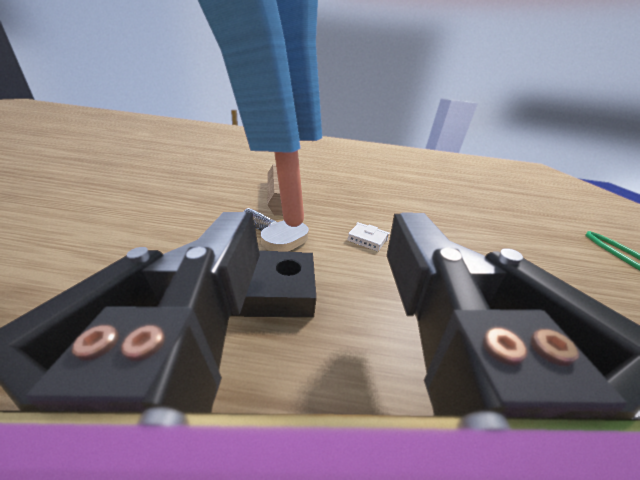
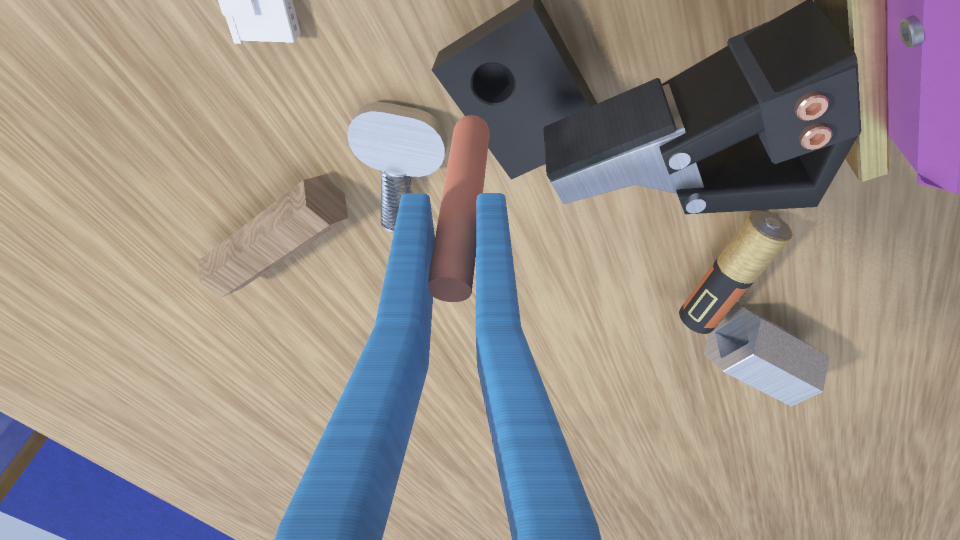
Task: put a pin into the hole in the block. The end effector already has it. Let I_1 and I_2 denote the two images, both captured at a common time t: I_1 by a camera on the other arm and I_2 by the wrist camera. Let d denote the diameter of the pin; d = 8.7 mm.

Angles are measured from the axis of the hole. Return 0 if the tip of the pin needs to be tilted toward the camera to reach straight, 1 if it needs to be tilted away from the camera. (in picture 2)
1
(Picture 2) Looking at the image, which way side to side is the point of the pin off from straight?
Left
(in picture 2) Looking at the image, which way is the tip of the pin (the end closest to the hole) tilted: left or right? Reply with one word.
left
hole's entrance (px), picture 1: (288, 266)
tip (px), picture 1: (294, 225)
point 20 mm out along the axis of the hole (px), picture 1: (290, 229)
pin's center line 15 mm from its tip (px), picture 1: (290, 191)
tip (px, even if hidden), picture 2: (473, 122)
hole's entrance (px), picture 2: (493, 84)
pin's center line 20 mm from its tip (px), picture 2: (464, 181)
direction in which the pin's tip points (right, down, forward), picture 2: [0.08, -0.81, 0.58]
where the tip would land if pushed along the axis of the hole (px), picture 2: (482, 82)
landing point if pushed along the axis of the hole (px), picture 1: (292, 264)
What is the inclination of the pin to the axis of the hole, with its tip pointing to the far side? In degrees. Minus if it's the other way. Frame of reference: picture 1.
-4
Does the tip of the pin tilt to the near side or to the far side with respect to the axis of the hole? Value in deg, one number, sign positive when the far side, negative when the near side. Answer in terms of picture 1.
-4
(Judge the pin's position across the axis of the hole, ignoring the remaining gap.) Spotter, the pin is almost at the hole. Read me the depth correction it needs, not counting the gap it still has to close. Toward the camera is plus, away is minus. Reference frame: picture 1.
+2 mm
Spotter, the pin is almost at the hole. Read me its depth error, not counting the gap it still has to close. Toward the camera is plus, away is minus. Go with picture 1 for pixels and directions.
-2 mm
